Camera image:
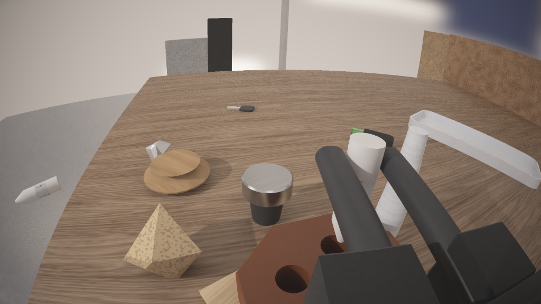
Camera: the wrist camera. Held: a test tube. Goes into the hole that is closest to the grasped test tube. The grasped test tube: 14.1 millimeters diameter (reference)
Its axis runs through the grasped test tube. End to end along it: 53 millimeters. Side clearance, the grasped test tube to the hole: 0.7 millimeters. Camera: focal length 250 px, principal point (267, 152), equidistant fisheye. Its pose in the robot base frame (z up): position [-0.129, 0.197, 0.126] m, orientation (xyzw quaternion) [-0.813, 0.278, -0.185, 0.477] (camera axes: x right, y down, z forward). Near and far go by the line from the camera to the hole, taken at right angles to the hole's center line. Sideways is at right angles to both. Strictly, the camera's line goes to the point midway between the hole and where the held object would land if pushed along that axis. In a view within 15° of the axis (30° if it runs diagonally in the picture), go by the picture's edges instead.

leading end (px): (340, 240)
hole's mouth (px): (335, 246)
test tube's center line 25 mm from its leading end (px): (353, 199)
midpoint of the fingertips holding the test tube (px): (358, 154)
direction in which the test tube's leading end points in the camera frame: [-0.04, 0.89, 0.46]
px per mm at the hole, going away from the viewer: 1.4
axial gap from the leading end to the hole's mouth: 0.0072 m

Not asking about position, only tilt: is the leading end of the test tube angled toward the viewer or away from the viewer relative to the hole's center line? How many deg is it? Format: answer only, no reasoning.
1° toward

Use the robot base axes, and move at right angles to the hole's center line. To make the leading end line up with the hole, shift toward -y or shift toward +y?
+y

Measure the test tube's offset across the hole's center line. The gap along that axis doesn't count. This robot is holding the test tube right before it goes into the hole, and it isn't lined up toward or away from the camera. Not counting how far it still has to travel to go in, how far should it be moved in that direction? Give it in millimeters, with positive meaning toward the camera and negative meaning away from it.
-1.8 mm

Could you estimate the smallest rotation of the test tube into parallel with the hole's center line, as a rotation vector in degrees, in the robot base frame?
[1, -1, 0]

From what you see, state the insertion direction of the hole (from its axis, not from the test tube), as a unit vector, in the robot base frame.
[0.00, 0.00, -1.00]
